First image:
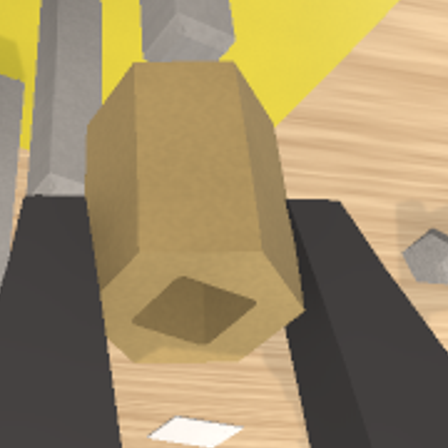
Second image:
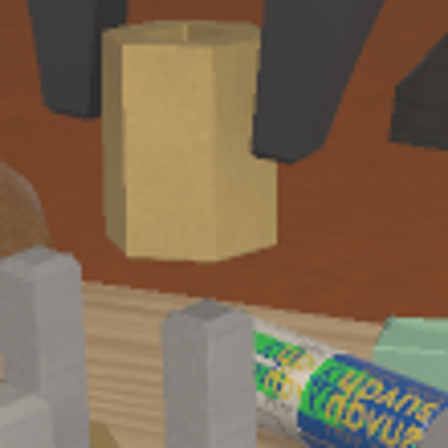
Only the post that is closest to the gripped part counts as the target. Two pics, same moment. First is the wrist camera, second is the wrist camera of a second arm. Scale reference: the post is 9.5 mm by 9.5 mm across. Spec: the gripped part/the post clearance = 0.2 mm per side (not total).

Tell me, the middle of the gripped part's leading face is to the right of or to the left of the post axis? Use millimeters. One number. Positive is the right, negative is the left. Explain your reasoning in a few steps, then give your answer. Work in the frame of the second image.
Leading end at (189, 240), post at (207, 309)
Gap along the axis ≈ 10.4 mm
Pushed straight on, it lands at (192, 312)
Its miss has a component of 15.0 px to the left
Scale that way ≈ 7.31 px/mm
Offset = 15.0 / 7.31 = 2.1 mm
Answer: -2.1

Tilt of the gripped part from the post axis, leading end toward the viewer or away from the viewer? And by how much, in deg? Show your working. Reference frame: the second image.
Leading end at (189, 240)
20 mm back along its center line: (187, 95)
If it were straight, that would be at (184, 97)
The difference has a component of 3.2 px away from the viewer
At about 2.02 px/mm, that's 3.2 / 2.02 = 1.6 mm
Its tail end leans asin(1.6 / 20) = 5° that way, so its leading end points toward the viewer
Answer: Toward, 5°

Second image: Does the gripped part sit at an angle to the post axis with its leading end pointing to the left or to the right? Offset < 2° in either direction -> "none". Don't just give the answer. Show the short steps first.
Leading end at (189, 240)
20 mm back along its center line: (187, 95)
If it were straight, that would be at (184, 97)
The difference has a component of 3.1 px to the right
At about 7.6 px/mm, that's 3.1 / 7.6 = 0.4 mm
Its tail end leans asin(0.4 / 20) = 1° that way, so its leading end points to the left
Answer: none
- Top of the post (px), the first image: (189, 57)
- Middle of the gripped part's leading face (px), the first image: (180, 123)
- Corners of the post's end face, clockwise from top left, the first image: (180, 27), (230, 49), (198, 85), (149, 65)
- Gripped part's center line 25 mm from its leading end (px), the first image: (192, 286)
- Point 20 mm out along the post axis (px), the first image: (200, 177)
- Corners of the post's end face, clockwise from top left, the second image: (167, 311), (206, 295), (247, 308), (208, 324)
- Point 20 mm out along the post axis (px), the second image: (202, 170)
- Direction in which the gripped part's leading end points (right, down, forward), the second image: [0.05, 0.92, 0.39]
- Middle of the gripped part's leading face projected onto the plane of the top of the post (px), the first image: (176, 64)
